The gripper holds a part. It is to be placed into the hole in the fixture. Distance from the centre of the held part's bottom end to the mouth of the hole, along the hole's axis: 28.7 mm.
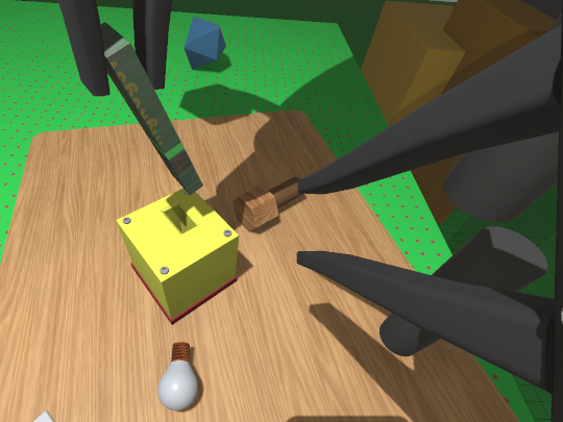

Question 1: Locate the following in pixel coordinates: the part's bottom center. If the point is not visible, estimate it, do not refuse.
(187, 180)
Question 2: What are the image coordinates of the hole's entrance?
(179, 216)
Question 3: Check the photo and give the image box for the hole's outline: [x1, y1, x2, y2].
[163, 202, 197, 232]
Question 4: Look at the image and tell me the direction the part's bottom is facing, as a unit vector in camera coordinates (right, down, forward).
[0.21, 0.45, 0.87]
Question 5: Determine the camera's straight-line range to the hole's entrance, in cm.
21.7 cm
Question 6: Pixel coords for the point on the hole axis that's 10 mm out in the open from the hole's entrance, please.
(178, 206)
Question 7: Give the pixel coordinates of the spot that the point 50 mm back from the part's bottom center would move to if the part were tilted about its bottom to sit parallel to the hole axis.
(180, 105)
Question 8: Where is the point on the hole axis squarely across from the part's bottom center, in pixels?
(175, 186)
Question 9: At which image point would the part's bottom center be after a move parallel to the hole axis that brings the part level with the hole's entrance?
(190, 211)
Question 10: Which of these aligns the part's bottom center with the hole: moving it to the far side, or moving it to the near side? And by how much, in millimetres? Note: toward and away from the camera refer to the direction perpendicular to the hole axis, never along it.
near side, 4.0 mm
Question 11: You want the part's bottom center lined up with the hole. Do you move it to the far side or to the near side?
near side
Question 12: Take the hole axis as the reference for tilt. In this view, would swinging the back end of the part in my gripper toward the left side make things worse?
Yes
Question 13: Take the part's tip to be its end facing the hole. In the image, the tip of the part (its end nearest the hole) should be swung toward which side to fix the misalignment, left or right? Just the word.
left
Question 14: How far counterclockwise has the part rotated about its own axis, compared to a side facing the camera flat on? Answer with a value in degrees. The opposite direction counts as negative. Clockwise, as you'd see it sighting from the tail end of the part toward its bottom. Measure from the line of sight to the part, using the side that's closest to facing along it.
9
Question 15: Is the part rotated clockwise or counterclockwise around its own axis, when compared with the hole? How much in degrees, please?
clockwise, 2°
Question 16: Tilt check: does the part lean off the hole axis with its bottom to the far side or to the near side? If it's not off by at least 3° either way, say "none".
far side
